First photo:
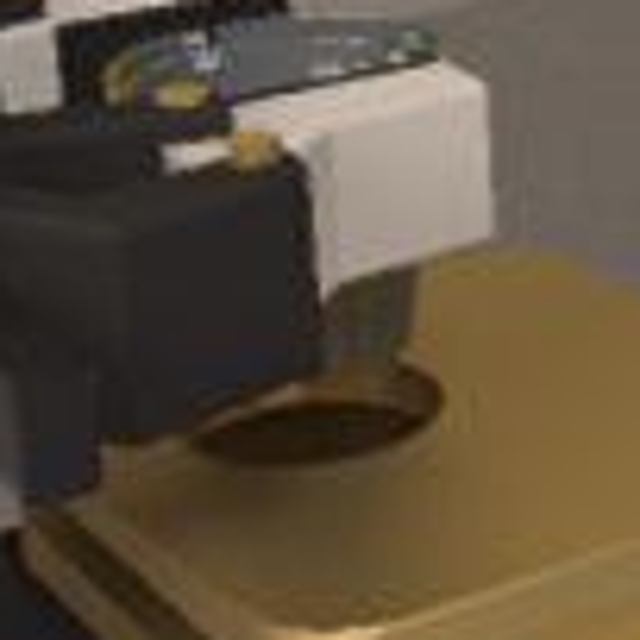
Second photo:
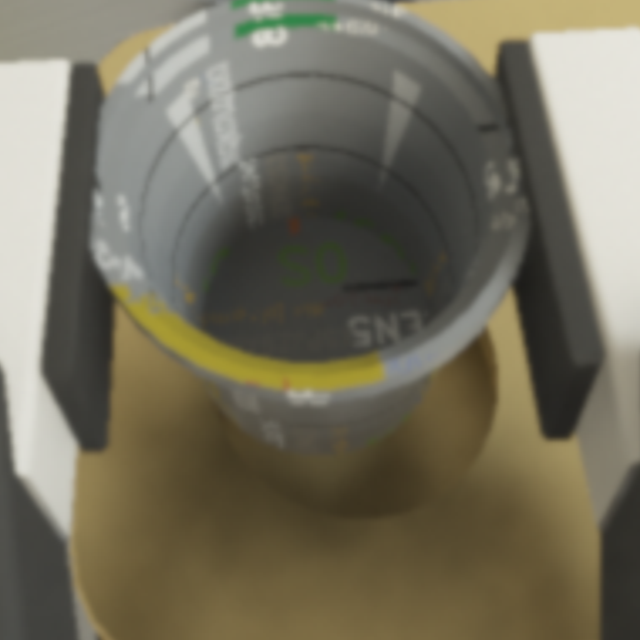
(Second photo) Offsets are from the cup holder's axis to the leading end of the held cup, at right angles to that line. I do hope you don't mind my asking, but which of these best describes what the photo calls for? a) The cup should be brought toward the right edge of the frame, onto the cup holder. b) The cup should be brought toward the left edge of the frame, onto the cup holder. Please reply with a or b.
a
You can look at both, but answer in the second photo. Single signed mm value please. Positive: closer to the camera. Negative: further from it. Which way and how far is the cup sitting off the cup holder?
-1.1
